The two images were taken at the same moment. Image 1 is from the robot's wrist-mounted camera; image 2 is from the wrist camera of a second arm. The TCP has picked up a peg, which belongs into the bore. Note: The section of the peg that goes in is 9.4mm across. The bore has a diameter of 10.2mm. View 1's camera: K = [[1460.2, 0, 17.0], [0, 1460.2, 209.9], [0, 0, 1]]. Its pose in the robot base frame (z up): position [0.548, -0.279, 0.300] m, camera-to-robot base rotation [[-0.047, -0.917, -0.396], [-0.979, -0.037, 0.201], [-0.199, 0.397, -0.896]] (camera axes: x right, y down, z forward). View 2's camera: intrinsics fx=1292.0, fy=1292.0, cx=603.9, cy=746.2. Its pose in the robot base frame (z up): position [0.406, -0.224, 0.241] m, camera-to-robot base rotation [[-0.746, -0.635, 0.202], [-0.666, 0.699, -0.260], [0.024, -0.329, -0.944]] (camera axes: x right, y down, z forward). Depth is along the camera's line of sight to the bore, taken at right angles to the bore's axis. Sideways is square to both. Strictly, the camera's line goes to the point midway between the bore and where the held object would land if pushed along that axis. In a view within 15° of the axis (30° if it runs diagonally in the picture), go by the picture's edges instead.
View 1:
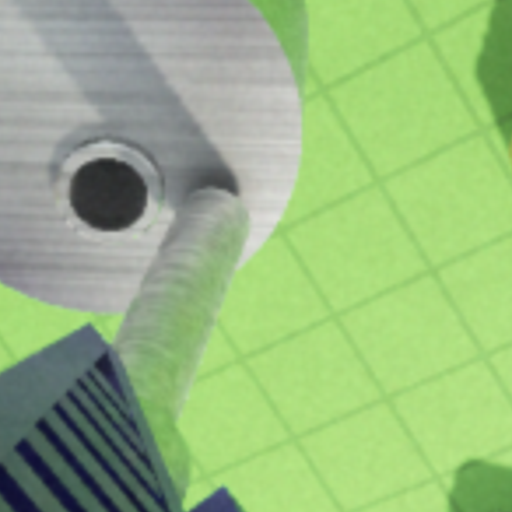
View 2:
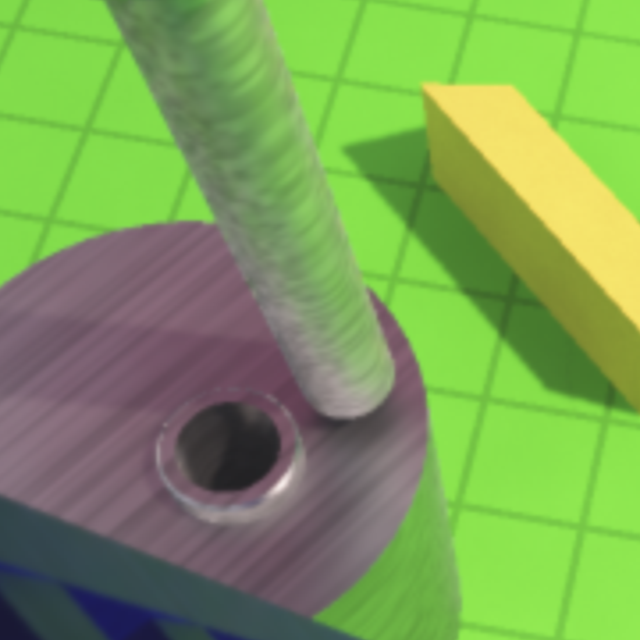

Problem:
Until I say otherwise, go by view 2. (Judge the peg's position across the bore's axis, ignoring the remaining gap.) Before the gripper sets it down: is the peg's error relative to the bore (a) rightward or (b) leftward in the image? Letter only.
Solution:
a
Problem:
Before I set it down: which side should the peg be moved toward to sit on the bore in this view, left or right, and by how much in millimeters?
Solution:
Left, 13.2 millimeters
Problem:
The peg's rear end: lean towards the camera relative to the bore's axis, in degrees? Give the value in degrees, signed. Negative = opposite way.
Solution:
3
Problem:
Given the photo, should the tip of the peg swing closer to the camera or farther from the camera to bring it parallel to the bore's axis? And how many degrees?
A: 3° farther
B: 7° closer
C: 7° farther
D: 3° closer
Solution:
D
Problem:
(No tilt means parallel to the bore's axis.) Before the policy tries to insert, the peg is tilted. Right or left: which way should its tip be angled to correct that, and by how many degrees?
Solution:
Left, 5 degrees
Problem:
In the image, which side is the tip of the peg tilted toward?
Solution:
Right
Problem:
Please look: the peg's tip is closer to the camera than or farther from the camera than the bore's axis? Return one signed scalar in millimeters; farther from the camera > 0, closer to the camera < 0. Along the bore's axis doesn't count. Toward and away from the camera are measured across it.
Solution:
3.3
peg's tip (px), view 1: (213, 222)
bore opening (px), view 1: (108, 195)
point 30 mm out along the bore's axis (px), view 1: (67, 303)
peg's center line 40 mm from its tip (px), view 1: (141, 385)
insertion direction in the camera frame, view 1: [0.20, -0.40, 0.90]
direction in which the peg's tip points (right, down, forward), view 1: [0.30, -0.40, 0.87]
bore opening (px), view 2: (227, 446)
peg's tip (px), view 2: (347, 375)
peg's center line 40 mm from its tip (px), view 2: (214, 66)
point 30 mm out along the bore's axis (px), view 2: (126, 226)
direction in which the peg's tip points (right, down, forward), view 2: [0.03, 0.25, 0.97]
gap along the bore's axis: 0.6 mm
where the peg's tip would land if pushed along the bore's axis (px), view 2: (348, 378)
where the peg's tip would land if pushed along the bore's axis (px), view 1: (213, 220)
